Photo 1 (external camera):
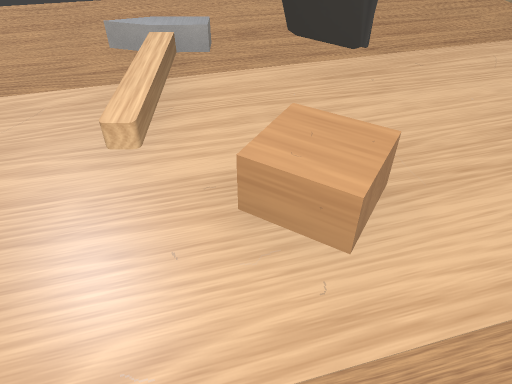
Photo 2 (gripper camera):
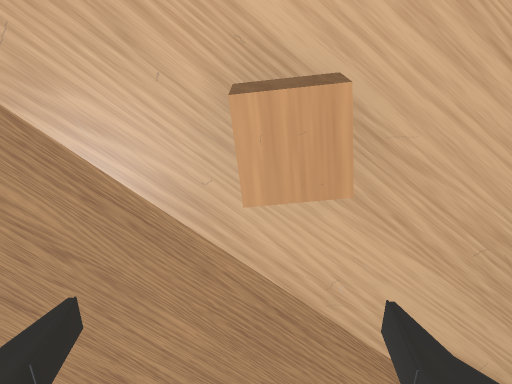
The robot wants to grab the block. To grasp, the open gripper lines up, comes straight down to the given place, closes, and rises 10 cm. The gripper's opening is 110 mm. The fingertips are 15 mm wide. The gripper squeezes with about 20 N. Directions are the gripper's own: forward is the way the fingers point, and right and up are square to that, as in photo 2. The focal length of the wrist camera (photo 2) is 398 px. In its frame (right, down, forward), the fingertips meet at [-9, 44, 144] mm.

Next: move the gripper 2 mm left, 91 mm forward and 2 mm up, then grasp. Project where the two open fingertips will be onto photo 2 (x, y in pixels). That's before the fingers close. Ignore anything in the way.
[142, 200] and [335, 201]

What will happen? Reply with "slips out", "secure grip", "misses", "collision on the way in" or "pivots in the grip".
collision on the way in
